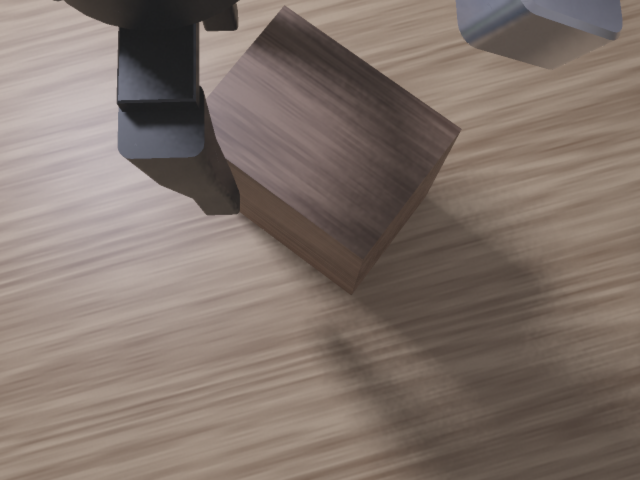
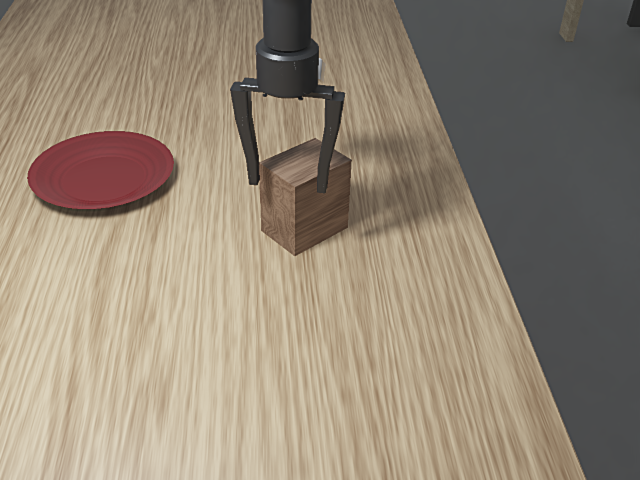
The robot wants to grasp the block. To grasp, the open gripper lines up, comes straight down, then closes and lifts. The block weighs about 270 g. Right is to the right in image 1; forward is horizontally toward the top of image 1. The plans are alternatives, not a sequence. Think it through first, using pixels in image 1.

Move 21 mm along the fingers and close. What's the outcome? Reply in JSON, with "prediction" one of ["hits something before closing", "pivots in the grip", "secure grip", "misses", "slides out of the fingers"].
Open fingertips: [227, 55] and [228, 204]
Their height above the table: 64 mm
Way in: clear.
The fingers overlap it by 29 mm from their tips.
They meet a corner or a slope.
That's too steep for friction to hold.
Answer: {"prediction": "slides out of the fingers"}

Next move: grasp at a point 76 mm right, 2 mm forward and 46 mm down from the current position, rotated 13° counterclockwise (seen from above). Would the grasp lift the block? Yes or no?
Open fingertips: [390, 78] and [431, 212]
Their height above the table: 39 mm
Way in: clear.
The fingers overlap it by 54 mm from their tips.
They meet a corner or a slope.
That's too steep for friction to hold.
Answer: No
